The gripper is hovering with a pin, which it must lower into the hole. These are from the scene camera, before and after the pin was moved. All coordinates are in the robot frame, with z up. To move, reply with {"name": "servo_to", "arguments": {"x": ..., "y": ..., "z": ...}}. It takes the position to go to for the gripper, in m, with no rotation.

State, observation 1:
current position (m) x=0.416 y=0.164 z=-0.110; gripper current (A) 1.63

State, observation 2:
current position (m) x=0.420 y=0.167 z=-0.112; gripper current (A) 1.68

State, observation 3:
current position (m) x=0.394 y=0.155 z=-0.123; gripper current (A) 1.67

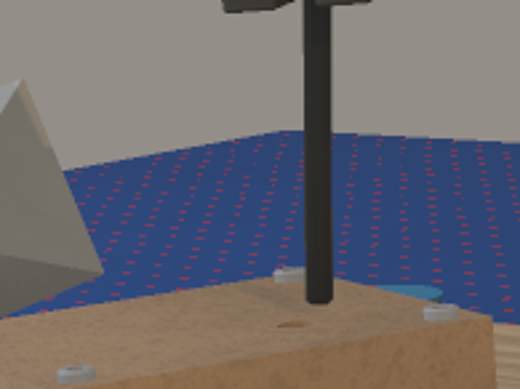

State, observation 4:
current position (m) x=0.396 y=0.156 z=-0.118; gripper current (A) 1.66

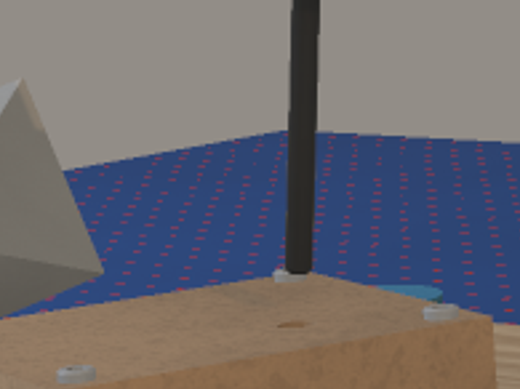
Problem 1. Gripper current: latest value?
1.66 A
